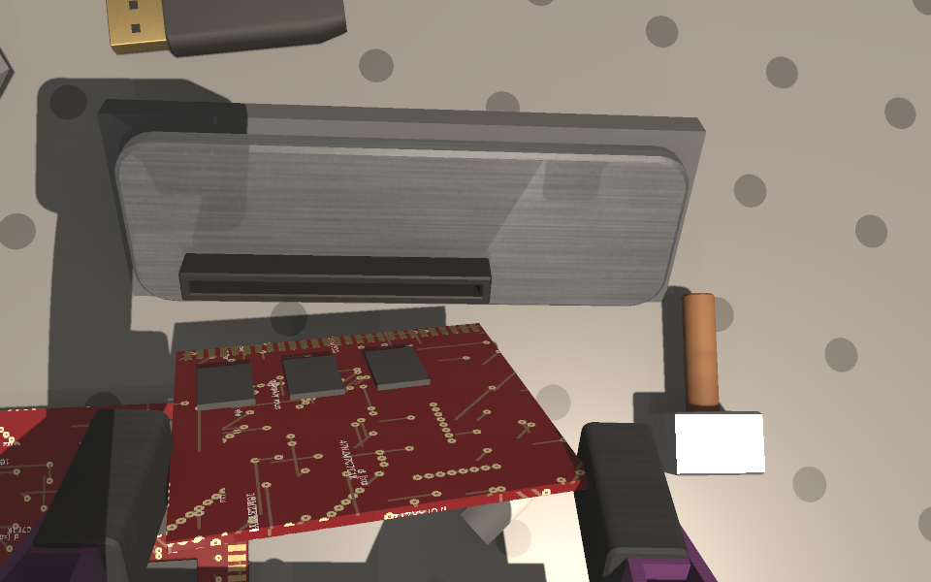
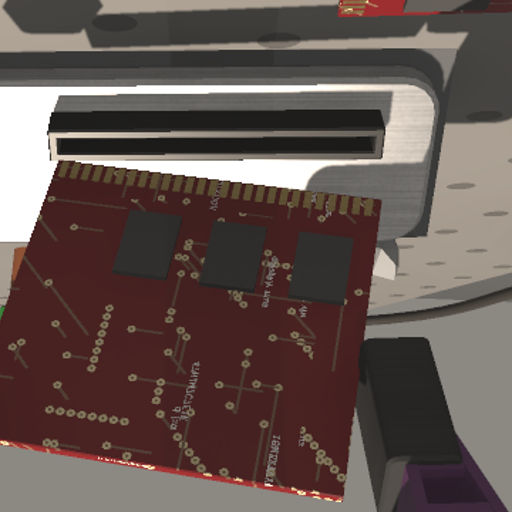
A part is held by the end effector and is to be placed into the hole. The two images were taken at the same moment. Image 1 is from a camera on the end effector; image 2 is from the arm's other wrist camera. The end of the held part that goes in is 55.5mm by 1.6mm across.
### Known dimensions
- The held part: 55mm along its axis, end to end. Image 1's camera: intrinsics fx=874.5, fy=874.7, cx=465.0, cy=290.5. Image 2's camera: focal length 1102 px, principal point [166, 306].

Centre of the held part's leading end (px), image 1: [334, 340]
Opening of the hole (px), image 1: [337, 289]
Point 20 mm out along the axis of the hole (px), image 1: [331, 356]
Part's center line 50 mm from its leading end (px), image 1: [386, 492]
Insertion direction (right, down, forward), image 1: [-0.06, -0.59, 0.80]
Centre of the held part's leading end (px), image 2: [216, 181]
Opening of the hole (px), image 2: [215, 145]
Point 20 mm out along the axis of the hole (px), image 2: [217, 207]
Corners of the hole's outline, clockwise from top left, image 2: [57, 139], [374, 137], [373, 151], [58, 153]
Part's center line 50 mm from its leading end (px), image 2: [153, 436]
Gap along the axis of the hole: 14 mm
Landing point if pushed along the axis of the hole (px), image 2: [215, 139]
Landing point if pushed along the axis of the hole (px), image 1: [338, 295]
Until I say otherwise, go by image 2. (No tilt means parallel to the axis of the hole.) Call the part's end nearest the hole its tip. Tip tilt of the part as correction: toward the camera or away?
As correction, the tip should be tilted 15° away from the camera.
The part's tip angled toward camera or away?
toward
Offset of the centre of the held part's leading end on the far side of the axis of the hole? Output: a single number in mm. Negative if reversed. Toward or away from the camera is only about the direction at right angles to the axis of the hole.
-1
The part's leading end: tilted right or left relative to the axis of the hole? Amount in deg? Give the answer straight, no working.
Right, 12°
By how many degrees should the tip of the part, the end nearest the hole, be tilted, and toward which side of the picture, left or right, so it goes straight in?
12° to the left
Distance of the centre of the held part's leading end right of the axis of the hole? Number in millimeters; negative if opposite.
0
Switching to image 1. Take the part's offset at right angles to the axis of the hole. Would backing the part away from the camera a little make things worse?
Yes
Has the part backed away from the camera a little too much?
Yes
